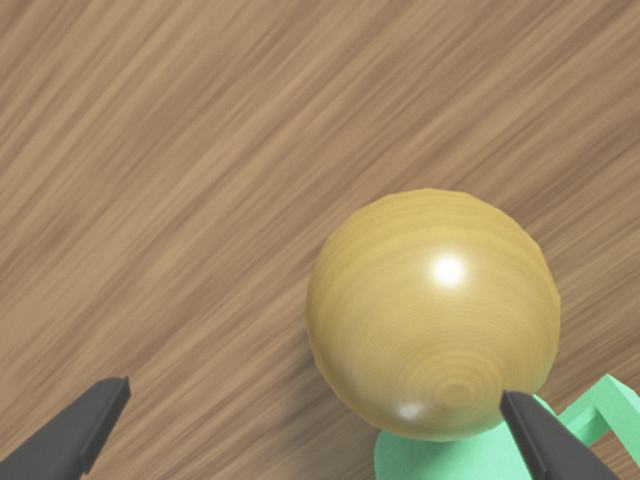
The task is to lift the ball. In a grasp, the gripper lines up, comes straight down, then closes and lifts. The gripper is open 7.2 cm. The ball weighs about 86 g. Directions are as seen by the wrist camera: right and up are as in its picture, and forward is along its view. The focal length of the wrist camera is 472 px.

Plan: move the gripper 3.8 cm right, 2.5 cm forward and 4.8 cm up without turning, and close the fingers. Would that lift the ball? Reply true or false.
false
